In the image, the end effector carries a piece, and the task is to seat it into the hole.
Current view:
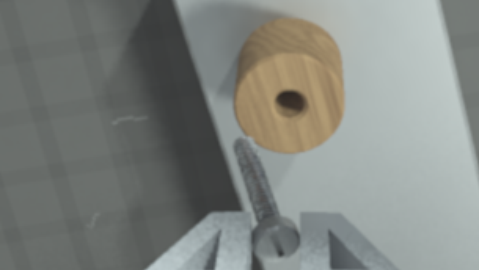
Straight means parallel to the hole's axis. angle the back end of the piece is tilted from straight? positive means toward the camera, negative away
-9.1°
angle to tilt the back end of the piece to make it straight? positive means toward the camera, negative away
+9.1°
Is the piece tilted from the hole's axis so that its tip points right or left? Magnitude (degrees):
14.8 degrees left
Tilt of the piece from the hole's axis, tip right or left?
Left
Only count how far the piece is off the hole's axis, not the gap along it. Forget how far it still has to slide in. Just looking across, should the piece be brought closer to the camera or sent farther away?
closer
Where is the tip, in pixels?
(243, 144)
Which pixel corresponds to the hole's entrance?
(289, 105)
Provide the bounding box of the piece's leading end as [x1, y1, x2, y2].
[232, 135, 254, 153]
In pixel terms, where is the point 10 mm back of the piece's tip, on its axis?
(259, 192)
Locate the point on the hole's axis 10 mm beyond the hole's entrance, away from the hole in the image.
(288, 139)
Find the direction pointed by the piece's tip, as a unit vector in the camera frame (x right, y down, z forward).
[-0.28, -0.53, 0.80]
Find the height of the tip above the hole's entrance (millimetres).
10.0
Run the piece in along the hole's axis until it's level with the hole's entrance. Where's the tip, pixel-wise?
(247, 110)
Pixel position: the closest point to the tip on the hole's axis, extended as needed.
(288, 139)
